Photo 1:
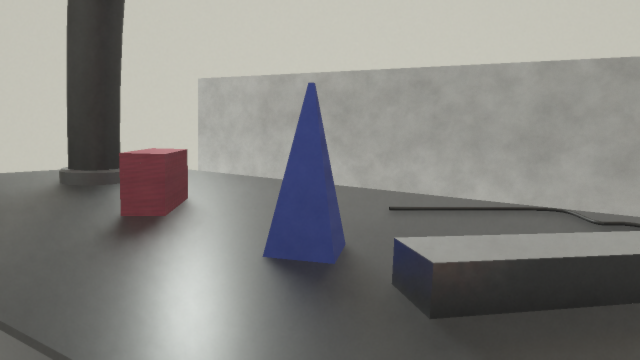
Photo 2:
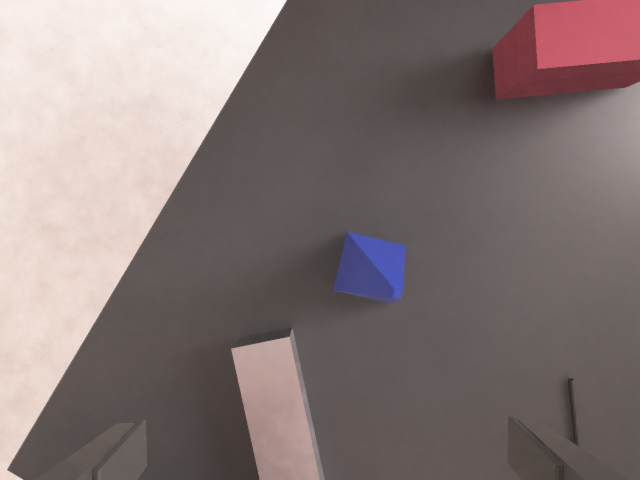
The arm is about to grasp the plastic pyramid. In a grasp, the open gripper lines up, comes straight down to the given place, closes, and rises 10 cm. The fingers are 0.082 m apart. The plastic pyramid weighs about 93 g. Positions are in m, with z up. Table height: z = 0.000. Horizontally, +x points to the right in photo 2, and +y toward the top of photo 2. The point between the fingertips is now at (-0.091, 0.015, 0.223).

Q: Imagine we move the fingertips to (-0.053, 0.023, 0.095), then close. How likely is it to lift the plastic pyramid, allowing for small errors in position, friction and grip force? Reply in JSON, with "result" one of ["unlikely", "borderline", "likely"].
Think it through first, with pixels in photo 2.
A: Open fingertips: (319, 298) and (464, 296)
Their height above the table: 0.095 m
Way in: clear.
The fingers overlap it by 0.023 m from their tips.
Width at the pads: 0.013 m
Once gripped, the pads press on it about 15° from head-on.
Weight: about 93 g
Center of mass: (374, 272), 0.004 m horizontally from the middle of where it's gripped
The pads can hold that.
Answer: {"result": "likely"}
